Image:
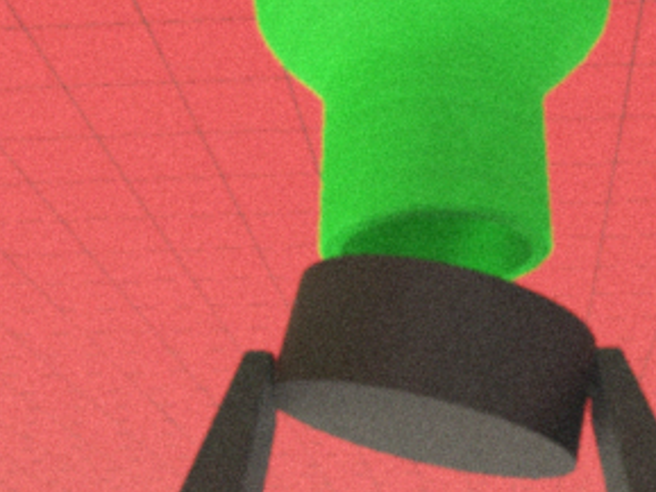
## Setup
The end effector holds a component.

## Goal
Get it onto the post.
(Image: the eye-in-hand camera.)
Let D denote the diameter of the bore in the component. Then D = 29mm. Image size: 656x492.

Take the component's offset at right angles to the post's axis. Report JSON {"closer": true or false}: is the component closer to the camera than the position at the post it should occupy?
{"closer": true}
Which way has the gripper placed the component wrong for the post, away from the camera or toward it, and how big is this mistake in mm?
Toward the camera, 7.5 mm.
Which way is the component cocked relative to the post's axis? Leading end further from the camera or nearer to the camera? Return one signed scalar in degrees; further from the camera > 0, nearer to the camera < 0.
-1
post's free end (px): [436, 254]
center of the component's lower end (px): [446, 312]
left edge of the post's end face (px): [323, 255]
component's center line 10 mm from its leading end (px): [426, 403]
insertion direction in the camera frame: [-0.01, -0.87, 0.50]
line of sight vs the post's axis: 69°
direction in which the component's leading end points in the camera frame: [0.22, -0.85, 0.47]
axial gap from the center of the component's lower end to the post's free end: 9.7 mm
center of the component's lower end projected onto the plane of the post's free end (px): [445, 230]
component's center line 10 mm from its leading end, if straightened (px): [448, 405]
